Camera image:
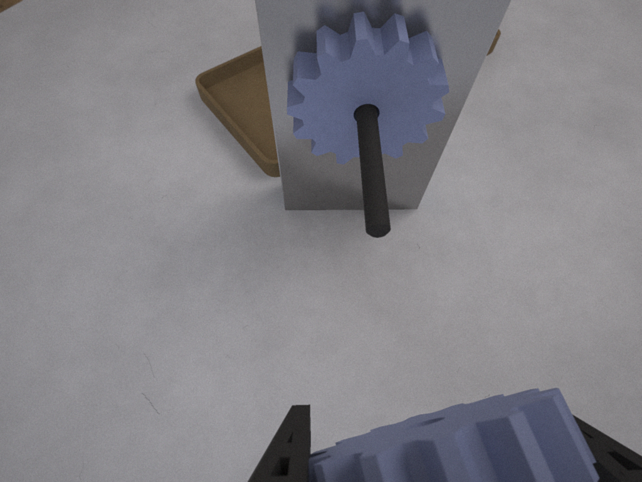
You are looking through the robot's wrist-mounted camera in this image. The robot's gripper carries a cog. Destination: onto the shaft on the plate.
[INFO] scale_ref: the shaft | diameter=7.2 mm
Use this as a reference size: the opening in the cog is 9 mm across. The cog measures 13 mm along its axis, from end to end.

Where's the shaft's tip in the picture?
[378, 233]
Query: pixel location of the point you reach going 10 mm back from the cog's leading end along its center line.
[443, 475]
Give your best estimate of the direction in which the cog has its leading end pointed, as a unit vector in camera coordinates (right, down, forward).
[-0.26, -0.88, 0.41]
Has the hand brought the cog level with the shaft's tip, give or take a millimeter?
No
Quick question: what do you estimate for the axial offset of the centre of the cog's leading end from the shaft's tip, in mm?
48
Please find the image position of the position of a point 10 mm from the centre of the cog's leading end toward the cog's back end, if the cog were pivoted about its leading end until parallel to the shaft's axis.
[432, 478]
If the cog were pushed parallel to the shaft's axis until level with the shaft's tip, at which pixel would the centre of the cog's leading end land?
[399, 228]
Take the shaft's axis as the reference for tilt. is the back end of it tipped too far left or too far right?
right
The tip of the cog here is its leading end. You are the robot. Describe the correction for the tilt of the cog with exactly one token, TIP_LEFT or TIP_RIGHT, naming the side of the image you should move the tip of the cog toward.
TIP_RIGHT
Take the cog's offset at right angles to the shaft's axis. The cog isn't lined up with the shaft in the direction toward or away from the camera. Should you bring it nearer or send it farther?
Farther
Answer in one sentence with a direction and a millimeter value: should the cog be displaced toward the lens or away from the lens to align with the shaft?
It should be displaced 2 mm away from the lens.
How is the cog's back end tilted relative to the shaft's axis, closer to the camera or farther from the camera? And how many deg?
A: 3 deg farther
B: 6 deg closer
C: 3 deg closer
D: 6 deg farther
D
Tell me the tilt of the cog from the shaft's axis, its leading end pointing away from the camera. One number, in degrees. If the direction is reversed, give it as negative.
-6
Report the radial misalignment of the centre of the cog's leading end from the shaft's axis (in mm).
6
